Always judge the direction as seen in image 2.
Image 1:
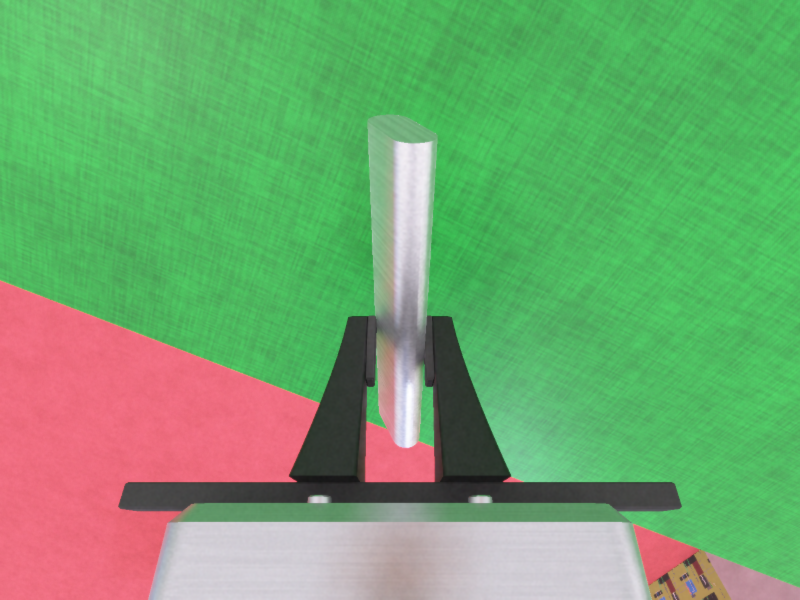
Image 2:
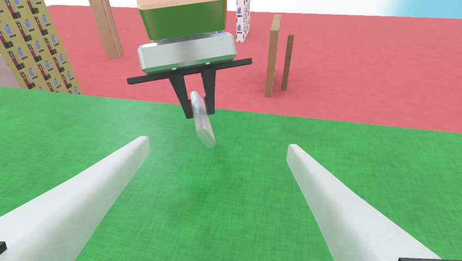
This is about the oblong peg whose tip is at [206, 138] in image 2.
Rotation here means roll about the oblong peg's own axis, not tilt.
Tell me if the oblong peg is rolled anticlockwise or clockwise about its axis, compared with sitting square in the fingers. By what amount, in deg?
Anticlockwise, 25 deg
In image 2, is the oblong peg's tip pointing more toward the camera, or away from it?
Toward
